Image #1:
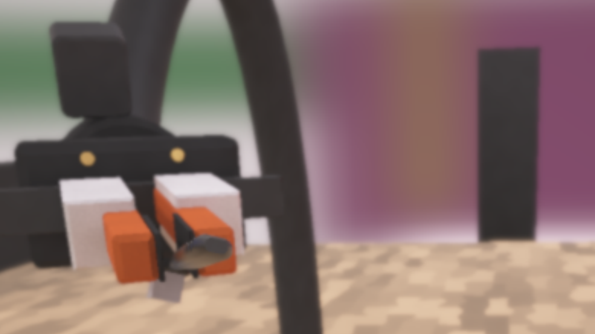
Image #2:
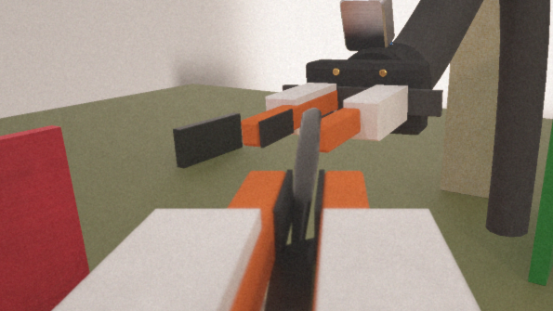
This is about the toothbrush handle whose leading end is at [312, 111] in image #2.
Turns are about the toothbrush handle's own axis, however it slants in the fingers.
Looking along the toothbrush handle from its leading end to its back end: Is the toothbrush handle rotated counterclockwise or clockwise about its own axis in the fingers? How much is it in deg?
Clockwise, 18°
